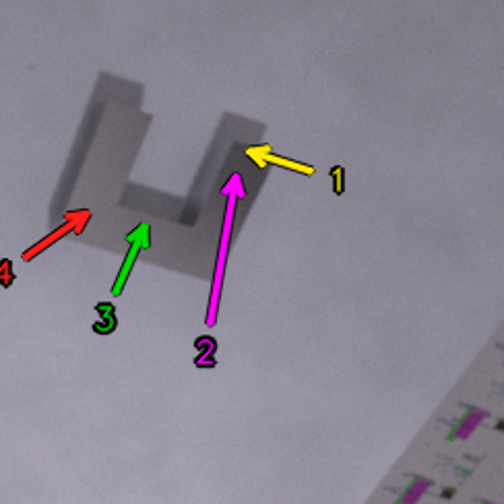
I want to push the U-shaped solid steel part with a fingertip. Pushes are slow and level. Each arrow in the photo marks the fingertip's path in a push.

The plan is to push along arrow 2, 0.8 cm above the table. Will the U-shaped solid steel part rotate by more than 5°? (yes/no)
yes
